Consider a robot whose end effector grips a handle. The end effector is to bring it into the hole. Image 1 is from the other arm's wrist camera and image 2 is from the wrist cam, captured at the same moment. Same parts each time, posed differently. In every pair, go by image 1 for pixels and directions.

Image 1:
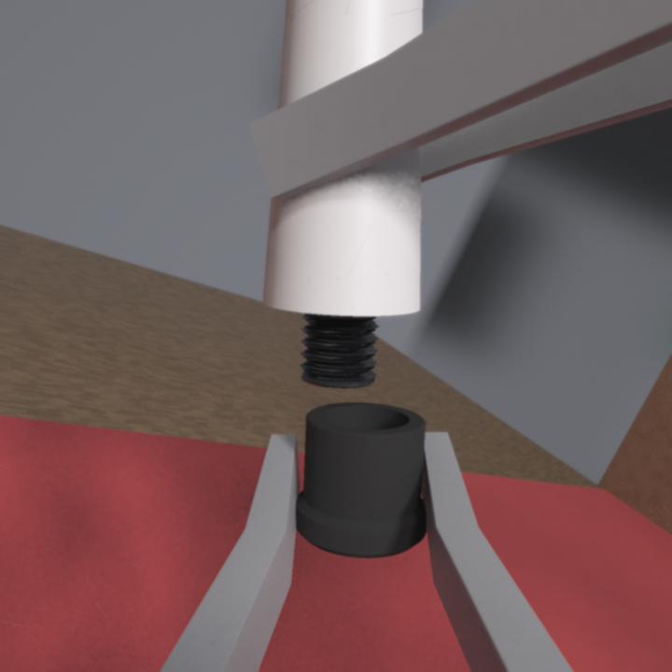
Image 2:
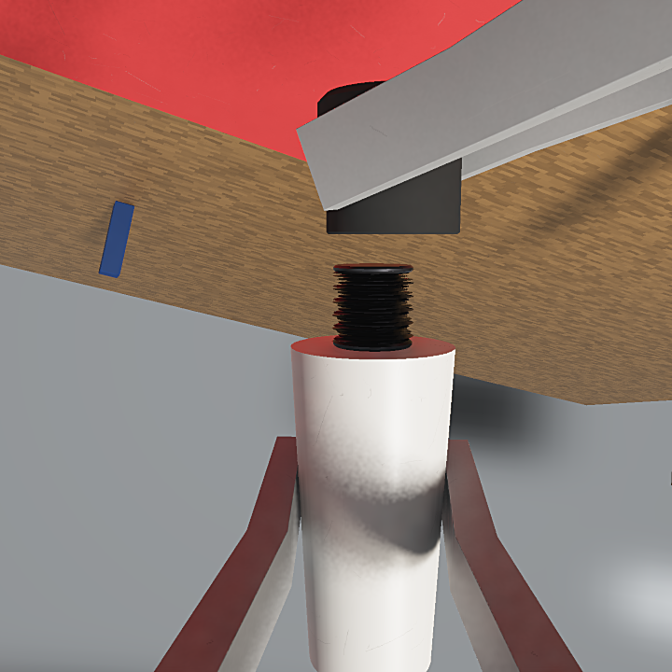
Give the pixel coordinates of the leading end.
(337, 380)

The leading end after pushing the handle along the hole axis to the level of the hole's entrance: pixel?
(336, 407)

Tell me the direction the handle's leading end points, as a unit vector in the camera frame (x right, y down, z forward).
[-0.04, 0.99, 0.16]

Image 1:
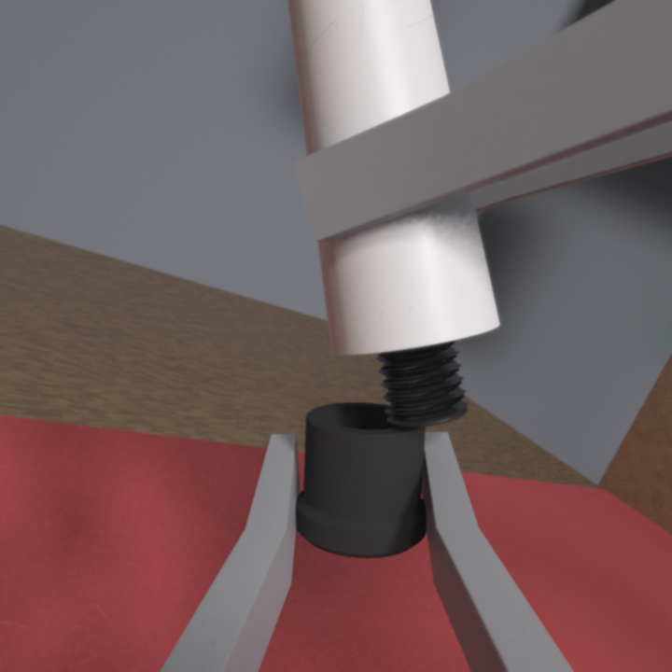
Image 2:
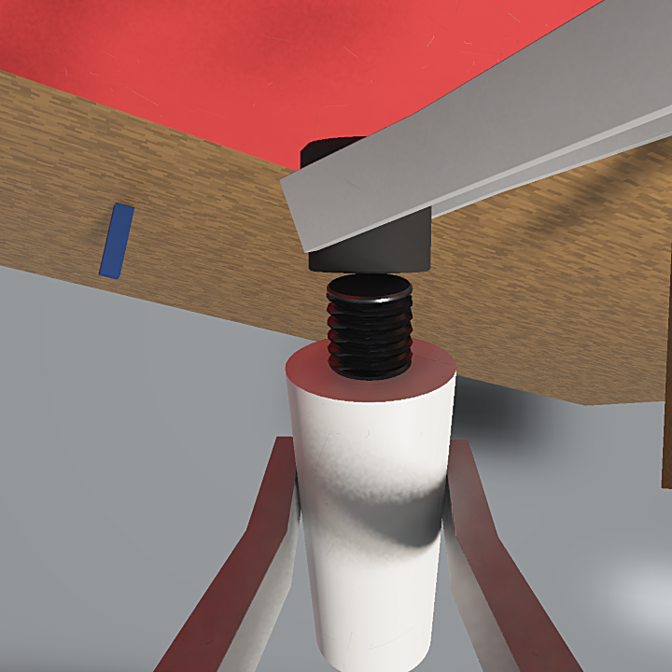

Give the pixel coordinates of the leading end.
(427, 417)

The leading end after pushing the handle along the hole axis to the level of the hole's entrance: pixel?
(427, 427)

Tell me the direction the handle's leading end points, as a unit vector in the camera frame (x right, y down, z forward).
[0.18, 0.98, 0.08]

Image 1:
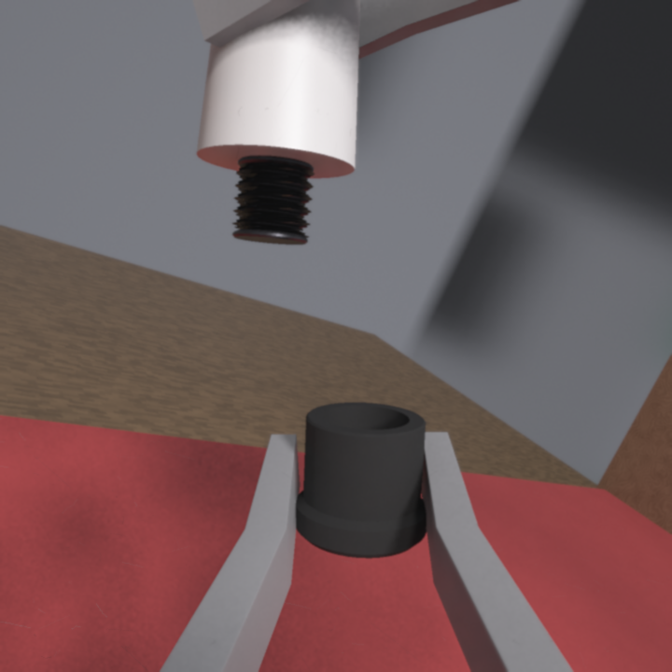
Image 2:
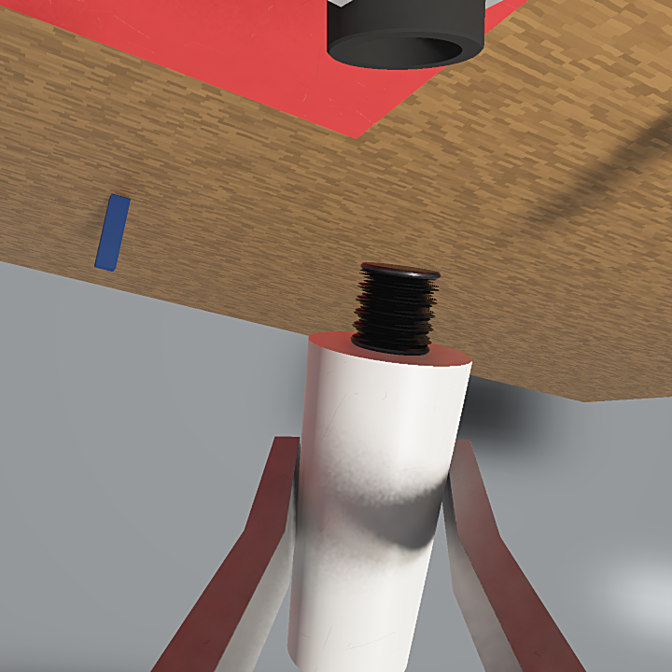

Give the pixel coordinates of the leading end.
(270, 240)

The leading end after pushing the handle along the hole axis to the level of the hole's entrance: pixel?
(265, 402)

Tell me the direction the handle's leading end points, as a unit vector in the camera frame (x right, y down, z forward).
[-0.08, 1.00, 0.04]

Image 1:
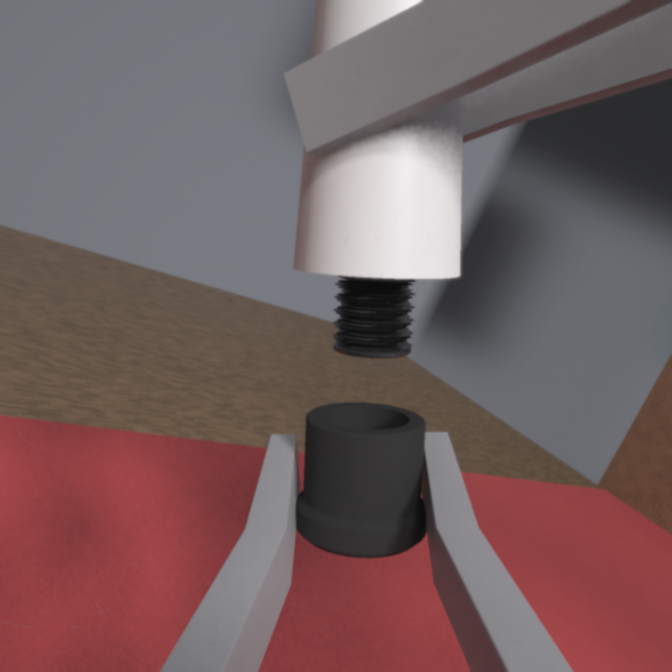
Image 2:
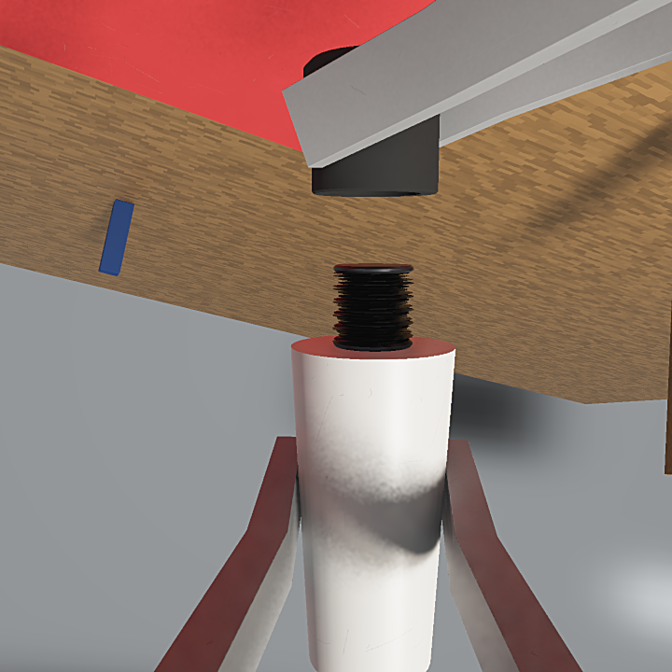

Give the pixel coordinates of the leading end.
(371, 351)

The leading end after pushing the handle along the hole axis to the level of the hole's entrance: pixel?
(368, 417)

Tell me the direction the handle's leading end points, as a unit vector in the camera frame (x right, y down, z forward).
[-0.04, 0.99, 0.16]
